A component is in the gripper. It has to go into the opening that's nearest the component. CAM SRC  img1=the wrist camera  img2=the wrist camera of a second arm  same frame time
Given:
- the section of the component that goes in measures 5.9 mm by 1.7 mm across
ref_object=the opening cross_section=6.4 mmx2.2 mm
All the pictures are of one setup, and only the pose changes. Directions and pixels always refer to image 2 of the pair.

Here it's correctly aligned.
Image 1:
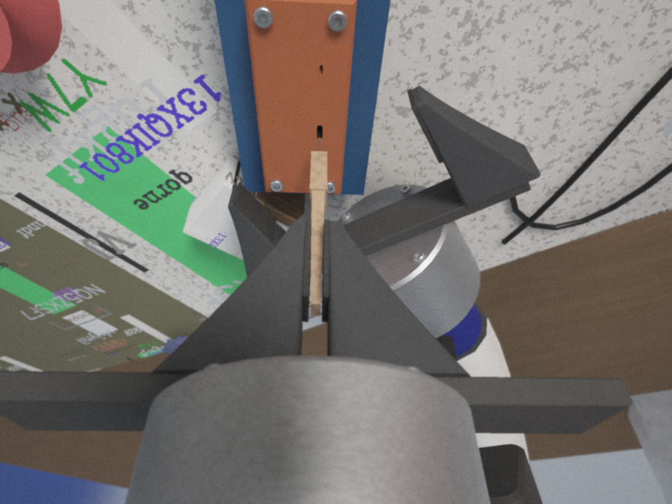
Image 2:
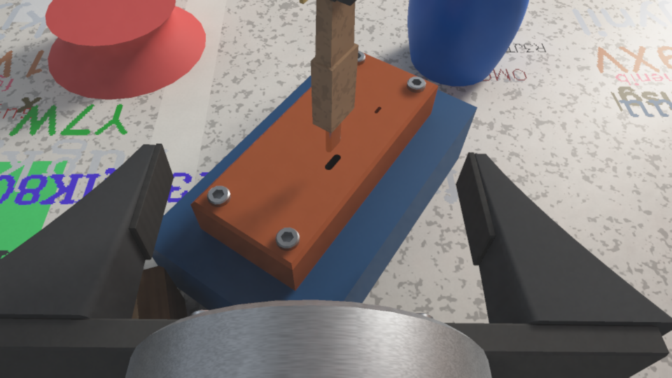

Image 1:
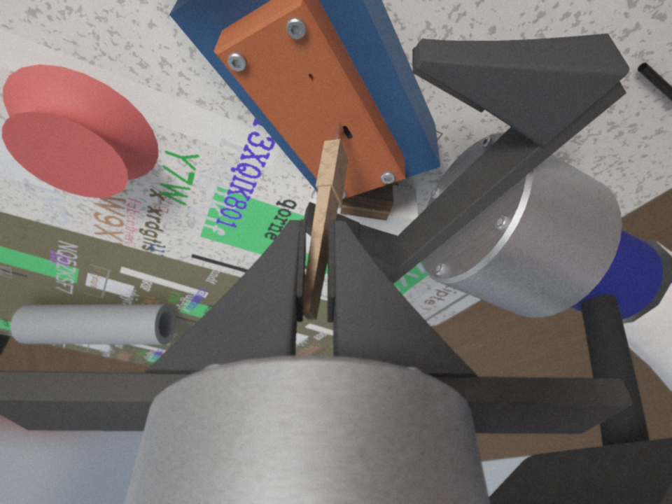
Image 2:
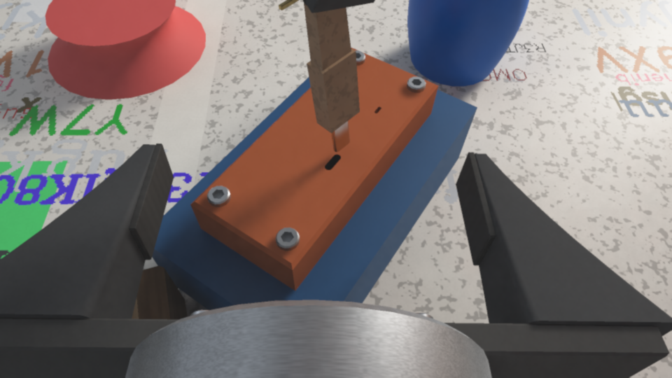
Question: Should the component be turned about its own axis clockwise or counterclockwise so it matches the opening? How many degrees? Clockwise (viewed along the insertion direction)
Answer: counterclockwise, 13 deg
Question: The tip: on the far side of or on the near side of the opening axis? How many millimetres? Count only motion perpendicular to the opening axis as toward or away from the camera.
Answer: far side, 4.0 mm
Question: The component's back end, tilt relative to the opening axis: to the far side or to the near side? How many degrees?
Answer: far side, 1 deg
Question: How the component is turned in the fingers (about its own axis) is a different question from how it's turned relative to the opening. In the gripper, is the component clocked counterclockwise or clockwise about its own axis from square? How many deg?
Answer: counterclockwise, 20 deg
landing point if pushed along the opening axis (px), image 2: (341, 151)

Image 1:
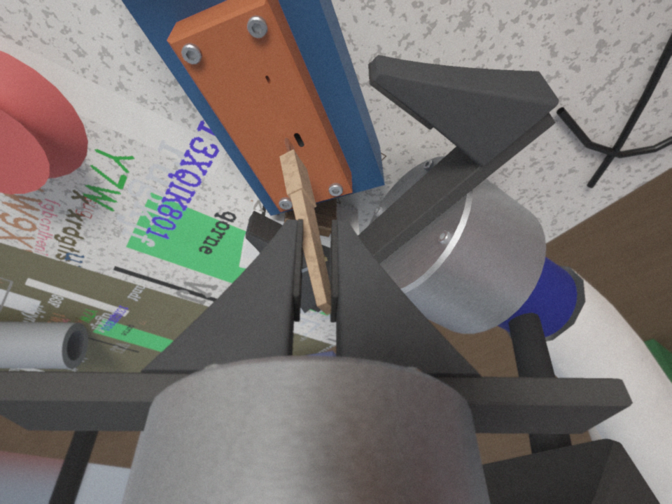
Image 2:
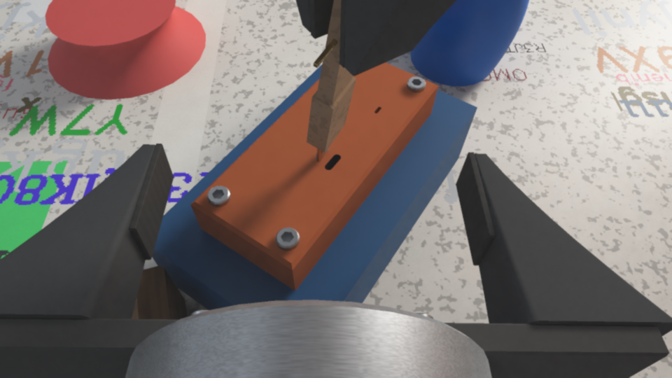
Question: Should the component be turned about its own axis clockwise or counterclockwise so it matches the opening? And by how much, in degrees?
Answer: clockwise, 4 deg
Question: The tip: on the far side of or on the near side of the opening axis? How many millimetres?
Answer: far side, 2.4 mm
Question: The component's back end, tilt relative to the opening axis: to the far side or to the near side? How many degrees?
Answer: near side, 10 deg
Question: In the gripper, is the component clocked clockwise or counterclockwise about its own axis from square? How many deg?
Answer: counterclockwise, 27 deg
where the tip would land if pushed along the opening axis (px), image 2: (322, 155)

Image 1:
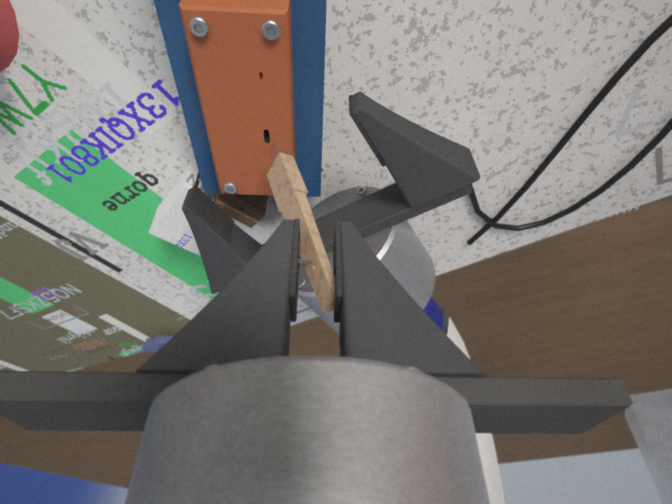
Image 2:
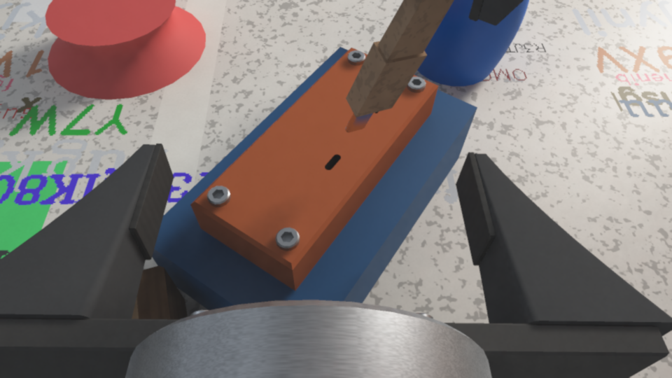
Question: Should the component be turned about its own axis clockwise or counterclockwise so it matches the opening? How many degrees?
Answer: counterclockwise, 29 deg
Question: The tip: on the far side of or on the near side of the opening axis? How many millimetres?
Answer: far side, 1.7 mm
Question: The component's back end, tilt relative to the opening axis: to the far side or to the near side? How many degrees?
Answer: near side, 9 deg
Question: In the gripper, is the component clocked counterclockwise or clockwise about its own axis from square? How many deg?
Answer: clockwise, 29 deg
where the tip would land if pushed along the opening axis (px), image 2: (352, 158)
